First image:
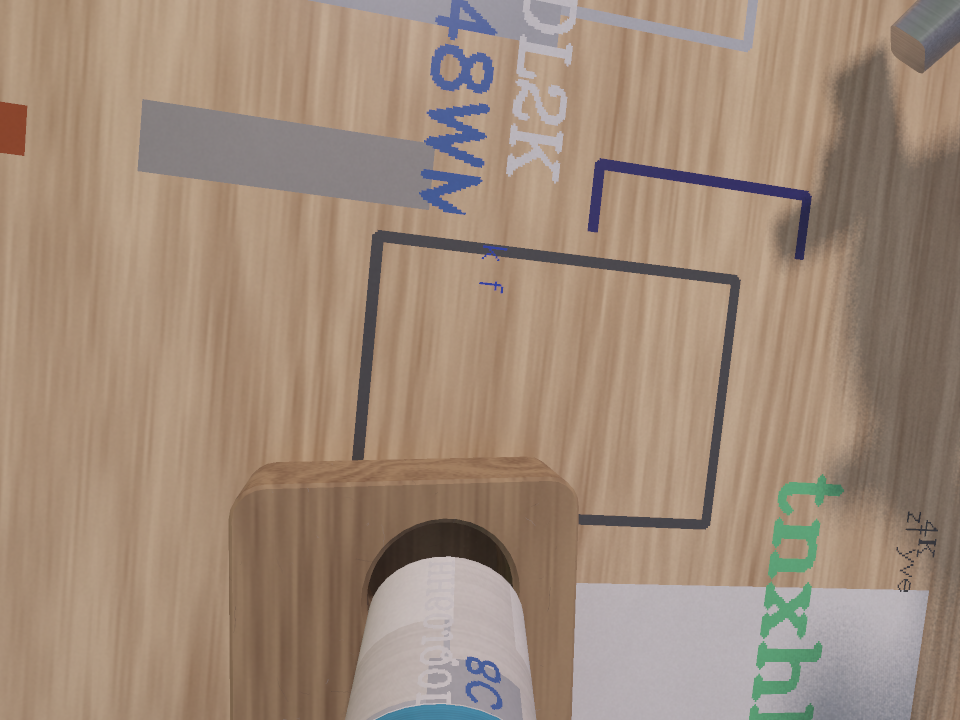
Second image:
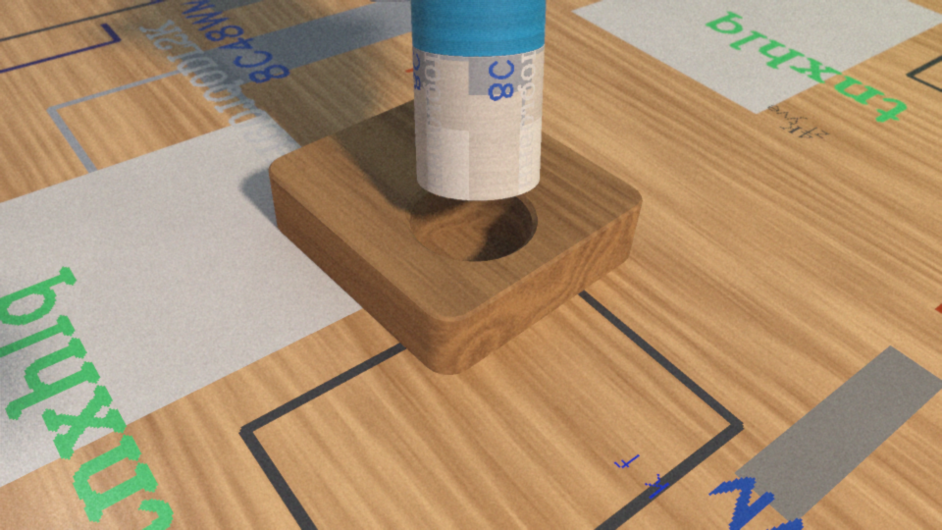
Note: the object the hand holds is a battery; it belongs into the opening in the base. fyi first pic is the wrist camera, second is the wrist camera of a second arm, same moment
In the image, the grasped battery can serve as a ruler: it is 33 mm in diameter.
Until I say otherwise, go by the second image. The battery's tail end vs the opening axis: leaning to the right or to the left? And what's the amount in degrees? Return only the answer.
left, 3°

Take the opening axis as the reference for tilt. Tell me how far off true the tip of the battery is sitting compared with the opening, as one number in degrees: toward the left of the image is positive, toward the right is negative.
-3°

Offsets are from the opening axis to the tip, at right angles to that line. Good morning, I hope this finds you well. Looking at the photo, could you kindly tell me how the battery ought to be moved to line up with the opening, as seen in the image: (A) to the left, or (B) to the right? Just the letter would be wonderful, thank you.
A

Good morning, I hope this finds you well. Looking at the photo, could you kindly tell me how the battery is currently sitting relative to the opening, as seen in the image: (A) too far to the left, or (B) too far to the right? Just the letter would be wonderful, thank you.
B

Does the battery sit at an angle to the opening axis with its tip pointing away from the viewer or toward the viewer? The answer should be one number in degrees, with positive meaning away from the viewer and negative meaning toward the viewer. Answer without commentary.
-16
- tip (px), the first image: (446, 621)
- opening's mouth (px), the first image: (442, 596)
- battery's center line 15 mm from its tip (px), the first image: (443, 678)
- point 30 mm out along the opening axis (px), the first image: (462, 669)
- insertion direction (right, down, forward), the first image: [-0.18, -0.08, 0.98]
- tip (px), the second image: (478, 178)
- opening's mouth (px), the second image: (471, 216)
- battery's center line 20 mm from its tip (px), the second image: (478, 105)
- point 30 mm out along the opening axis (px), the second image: (476, 125)
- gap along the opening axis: 13.3 mm
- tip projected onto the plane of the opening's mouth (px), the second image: (475, 216)
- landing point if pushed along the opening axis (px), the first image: (438, 593)

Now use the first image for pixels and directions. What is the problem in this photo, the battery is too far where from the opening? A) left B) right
A

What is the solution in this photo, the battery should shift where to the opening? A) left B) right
B
